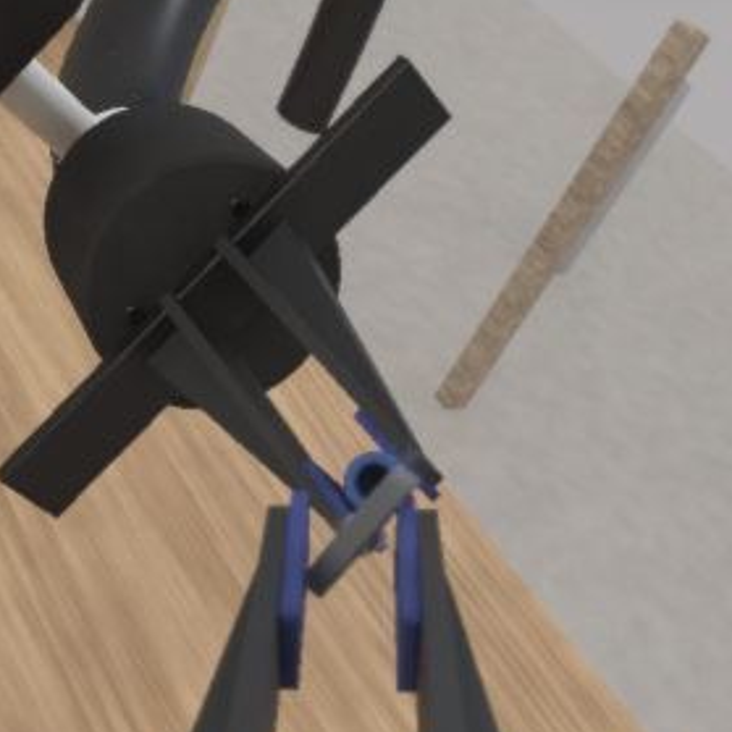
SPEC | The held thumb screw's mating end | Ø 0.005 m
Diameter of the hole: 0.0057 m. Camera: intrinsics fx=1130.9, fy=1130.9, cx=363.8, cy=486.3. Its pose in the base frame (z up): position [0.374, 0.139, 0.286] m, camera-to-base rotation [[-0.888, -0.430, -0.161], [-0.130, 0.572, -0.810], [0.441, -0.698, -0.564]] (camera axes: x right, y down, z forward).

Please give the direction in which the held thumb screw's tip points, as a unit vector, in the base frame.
[-0.21, -0.78, -0.59]
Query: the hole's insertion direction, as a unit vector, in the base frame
[-0.21, -0.78, -0.59]
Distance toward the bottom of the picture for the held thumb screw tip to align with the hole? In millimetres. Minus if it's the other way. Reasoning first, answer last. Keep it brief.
Tip at (368, 535), hole at (374, 482)
Gap along the axis ≈ 20.6 mm
Pushed straight in, it lands at (372, 536)
Its miss has a component of 54.7 px toward the bottom of the picture
Scale that way ≈ 6.54 px/mm
Offset = 54.7 / 6.54 = 8.4 mm
Final answer: -8.4
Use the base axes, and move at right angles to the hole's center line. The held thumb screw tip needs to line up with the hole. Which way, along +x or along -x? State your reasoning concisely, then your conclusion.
Move right ≈ 0.3 mm, along [-0.88, -0.10, 0.46]
Move toward the bottom of the picture ≈ -8.4 mm, along [-0.42, 0.62, -0.67]
x: 0.3 × -0.88 + -8.4 × -0.42 = 3.3 mm
Final answer: +x
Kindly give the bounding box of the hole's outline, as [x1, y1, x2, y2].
[355, 463, 393, 500]
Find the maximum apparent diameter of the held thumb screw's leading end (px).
36
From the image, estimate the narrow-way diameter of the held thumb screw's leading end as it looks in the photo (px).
35
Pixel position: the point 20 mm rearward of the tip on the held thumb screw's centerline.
(363, 532)
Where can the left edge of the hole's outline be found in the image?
(355, 482)
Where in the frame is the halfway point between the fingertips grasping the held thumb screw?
(352, 527)
